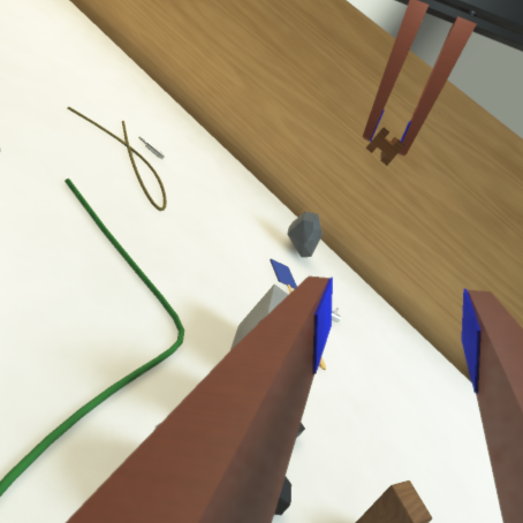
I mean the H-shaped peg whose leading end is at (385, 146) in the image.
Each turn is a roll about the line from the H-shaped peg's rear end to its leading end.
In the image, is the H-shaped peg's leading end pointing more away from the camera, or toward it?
Toward

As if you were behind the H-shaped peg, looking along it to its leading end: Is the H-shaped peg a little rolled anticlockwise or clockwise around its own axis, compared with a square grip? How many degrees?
Anticlockwise, 17 degrees

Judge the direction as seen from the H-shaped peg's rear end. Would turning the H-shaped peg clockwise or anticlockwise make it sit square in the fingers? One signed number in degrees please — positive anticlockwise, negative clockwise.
-17
